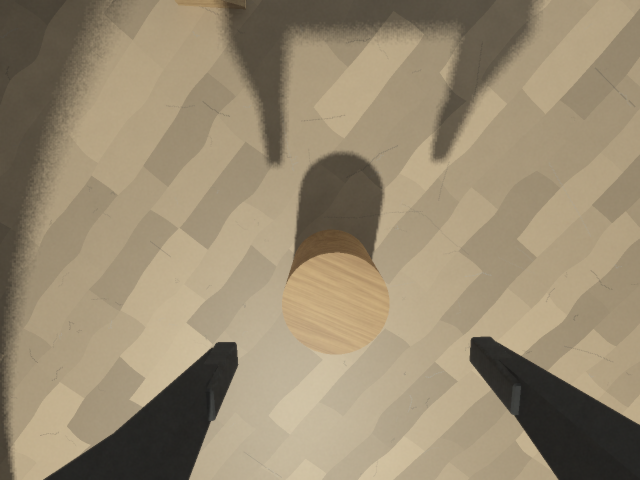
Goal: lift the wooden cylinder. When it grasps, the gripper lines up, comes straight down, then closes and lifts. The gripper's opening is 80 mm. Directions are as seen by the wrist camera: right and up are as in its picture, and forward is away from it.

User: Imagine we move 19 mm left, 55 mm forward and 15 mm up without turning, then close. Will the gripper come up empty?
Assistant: No.

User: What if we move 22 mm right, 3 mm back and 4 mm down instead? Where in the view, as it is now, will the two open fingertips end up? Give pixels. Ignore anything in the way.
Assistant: (301, 369) and (538, 364)

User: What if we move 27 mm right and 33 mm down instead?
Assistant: (316, 449) and (548, 444)

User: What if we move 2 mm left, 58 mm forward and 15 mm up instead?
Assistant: (260, 287) and (417, 283)

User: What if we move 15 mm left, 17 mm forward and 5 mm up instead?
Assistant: (210, 328) and (413, 323)
